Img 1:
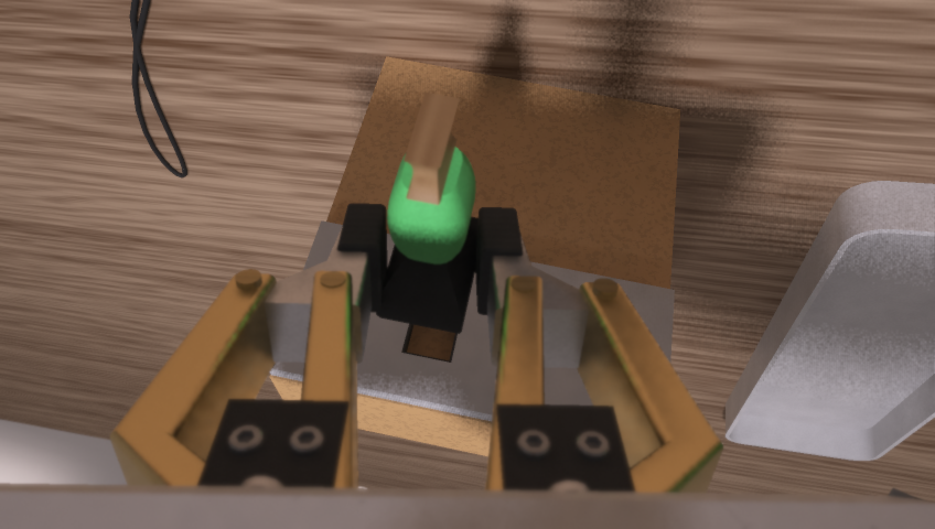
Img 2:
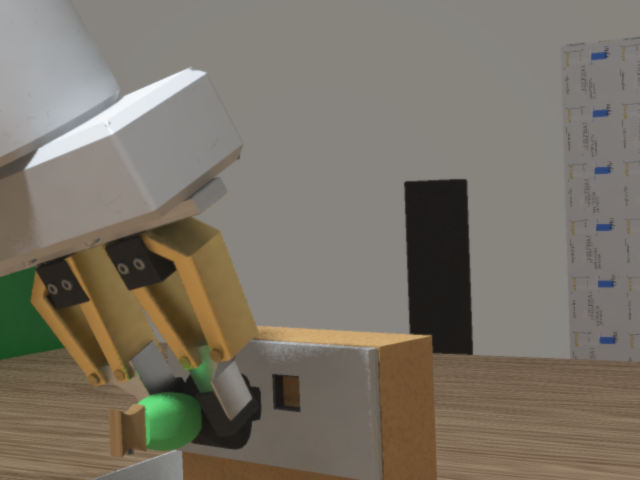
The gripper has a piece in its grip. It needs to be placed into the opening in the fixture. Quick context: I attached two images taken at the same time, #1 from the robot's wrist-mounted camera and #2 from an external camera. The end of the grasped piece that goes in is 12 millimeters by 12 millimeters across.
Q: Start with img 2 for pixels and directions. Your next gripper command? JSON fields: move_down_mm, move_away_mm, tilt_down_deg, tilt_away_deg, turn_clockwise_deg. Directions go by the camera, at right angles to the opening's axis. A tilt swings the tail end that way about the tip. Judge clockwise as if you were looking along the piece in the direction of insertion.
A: {"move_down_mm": 0.0, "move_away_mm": 0.0, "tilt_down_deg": 0, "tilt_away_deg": 0, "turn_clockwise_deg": 0}
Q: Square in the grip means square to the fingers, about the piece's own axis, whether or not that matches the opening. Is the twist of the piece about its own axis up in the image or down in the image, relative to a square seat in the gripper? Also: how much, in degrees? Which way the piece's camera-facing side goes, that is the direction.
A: down, 11°
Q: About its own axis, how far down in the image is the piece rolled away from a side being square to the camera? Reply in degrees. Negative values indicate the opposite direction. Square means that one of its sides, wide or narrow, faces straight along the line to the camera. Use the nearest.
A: +14
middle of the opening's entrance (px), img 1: [431, 334]
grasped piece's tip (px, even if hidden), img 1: [432, 306]
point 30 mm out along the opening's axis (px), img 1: [432, 283]
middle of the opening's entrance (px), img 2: [286, 392]
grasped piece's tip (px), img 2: [254, 400]
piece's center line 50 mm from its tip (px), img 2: [154, 424]
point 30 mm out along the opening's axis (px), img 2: [231, 405]
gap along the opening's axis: 17.9 mm
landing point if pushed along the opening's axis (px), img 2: [286, 392]
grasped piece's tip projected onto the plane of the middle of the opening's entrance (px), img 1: [431, 334]
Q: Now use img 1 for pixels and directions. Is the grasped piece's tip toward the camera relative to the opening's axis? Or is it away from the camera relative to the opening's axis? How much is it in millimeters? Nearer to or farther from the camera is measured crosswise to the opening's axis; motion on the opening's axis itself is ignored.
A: 0.0 mm
